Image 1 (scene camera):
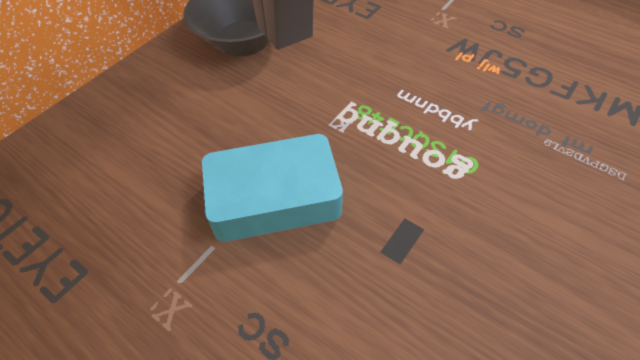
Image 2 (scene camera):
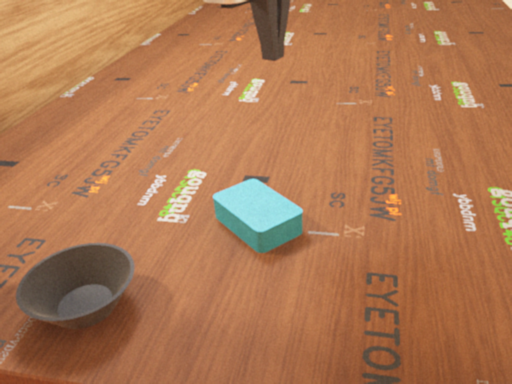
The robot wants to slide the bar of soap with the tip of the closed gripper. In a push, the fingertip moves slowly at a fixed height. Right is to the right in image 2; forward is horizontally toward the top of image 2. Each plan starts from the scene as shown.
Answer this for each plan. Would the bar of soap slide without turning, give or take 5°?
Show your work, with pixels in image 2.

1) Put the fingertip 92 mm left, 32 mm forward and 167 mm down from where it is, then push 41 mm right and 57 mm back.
Center of mass: [257, 213]
Path: [203, 190] to [235, 214]
Looking along the push, its line passes 13 mm right of the center of mass.
Pushing on the right turns it counterclockwise.
Answer: No

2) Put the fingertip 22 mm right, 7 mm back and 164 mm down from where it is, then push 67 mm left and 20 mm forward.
Center of mass: [257, 213]
Path: [298, 199] to [240, 193]
Looking along the push, its line passes 44 mm right of the center of mass.
Pushing on the right turns it counterclockwise.
Answer: No
